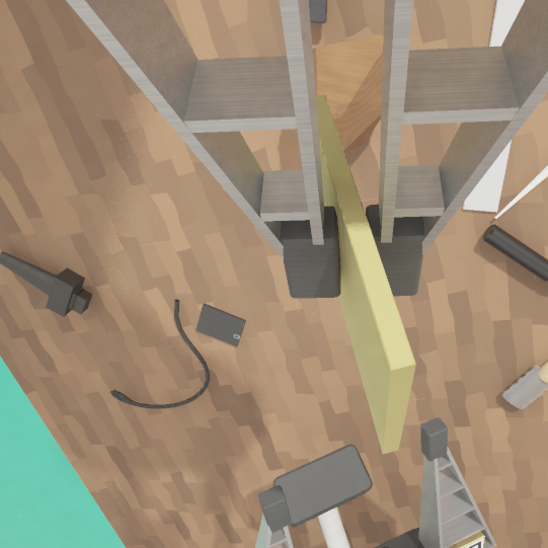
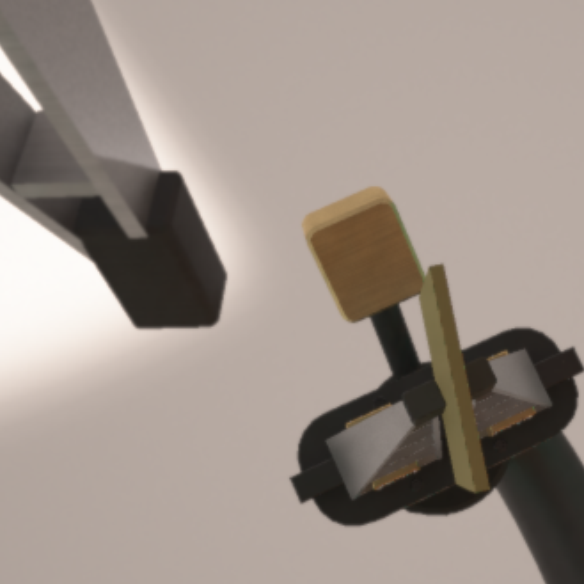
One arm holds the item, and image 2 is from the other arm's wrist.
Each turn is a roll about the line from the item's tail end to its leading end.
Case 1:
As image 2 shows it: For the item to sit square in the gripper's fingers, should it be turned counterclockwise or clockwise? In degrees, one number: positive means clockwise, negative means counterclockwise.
-13.3
